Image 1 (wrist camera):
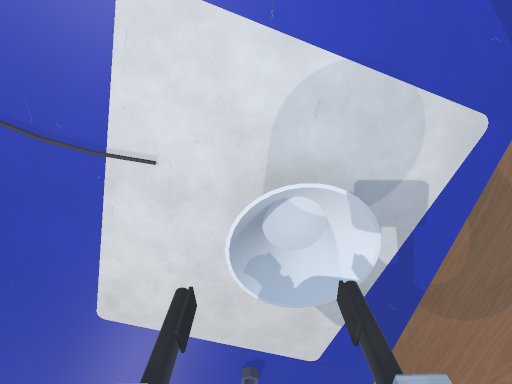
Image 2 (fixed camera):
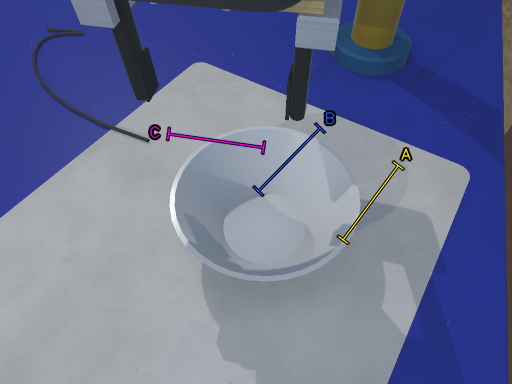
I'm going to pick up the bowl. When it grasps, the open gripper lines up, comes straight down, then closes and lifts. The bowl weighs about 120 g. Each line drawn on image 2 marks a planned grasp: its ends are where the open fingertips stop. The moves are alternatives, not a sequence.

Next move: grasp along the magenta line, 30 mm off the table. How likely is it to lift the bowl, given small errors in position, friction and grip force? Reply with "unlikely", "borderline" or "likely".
unlikely

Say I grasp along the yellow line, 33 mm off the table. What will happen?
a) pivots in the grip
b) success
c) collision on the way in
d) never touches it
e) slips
c

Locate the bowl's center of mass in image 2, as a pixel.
[264, 213]
